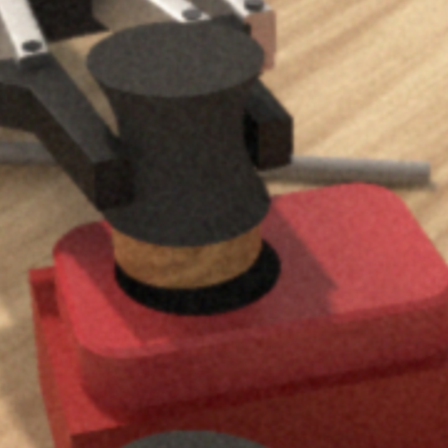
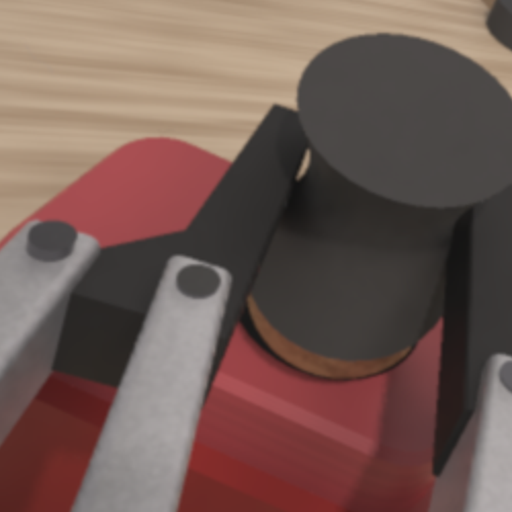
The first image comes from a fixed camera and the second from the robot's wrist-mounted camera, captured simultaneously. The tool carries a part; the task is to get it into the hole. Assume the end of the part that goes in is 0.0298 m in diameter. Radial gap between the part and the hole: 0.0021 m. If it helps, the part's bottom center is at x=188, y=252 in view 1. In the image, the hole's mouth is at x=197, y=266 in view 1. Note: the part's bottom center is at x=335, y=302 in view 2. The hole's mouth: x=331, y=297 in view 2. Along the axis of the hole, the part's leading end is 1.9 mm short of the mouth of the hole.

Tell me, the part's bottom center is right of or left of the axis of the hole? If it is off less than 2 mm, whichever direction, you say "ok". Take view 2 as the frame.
ok

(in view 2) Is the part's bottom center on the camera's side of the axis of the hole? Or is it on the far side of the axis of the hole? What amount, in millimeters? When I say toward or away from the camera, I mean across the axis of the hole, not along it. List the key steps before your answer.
View 2: bottom at x=335, y=302, hole at x=331, y=297
View 1: bottom at x=188, y=252, hole at x=197, y=266
Let g be the gap along the axis, d the offset away from view 2's camera, and s the offset to the right in view 2
s ≈ 1.0 mm
In view 2 it looks -0.5 mm out along the axis: 0.73 g + 0.68 d = -0.5
In view 1 it looks 3.0 mm out along the axis: 0.83 g - 0.54 d - 0.16 s = 3.0
Solving: g = 2.0 mm, d = -2.8 mm
Answer: camera's side, 2.8 mm

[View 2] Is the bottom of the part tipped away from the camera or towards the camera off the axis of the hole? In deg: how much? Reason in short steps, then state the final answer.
If it were straight, the part would be seen about 47° from end-on
It's seen about 41° from end-on
Its rear end leans 47 - 41 = 6° towards the camera, so its bottom points away from the camera
Answer: away, 6°

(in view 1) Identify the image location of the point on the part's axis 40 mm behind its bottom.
x=175, y=69

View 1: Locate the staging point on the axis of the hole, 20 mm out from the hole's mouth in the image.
x=195, y=182

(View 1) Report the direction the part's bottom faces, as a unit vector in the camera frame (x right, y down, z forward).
[0.05, 0.90, 0.43]

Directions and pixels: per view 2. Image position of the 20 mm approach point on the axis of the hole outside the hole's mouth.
x=368, y=208

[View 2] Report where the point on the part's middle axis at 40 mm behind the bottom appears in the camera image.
x=412, y=123

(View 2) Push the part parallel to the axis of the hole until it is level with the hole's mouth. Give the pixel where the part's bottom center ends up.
x=332, y=310

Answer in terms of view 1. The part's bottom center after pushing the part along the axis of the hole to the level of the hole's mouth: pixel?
x=188, y=260
